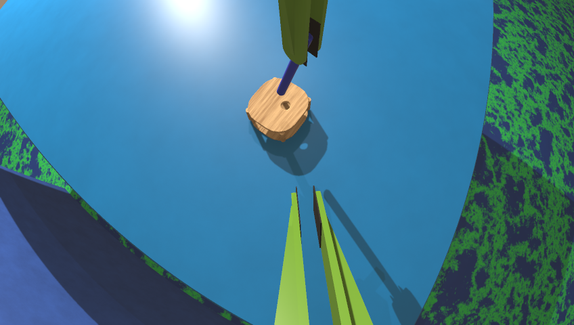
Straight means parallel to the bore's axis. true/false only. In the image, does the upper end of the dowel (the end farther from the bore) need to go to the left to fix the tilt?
true
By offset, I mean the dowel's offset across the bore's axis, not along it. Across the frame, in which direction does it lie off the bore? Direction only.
left
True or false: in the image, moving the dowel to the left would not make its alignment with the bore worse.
False
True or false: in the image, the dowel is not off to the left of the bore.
False
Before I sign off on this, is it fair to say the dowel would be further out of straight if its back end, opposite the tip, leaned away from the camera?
No
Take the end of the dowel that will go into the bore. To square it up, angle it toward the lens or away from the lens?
Toward the lens
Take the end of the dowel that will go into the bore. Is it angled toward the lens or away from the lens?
Away from the lens
